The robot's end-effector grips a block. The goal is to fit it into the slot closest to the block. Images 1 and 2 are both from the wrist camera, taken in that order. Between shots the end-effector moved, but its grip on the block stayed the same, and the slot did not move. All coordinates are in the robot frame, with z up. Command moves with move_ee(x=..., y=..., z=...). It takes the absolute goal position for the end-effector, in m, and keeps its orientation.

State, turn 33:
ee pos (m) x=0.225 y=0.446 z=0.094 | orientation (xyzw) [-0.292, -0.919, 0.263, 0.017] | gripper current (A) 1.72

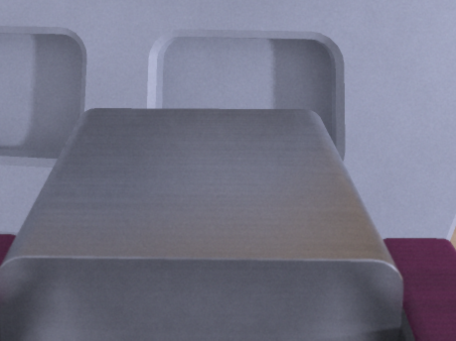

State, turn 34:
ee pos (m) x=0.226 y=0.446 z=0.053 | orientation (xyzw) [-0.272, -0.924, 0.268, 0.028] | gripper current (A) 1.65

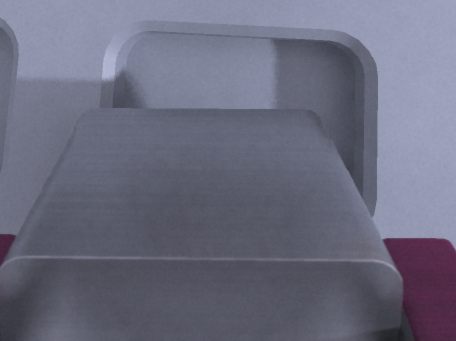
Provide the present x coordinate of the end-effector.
0.226

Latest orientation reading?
[-0.272, -0.924, 0.268, 0.028]

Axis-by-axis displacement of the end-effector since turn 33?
x=0.001 y=0.000 z=-0.041
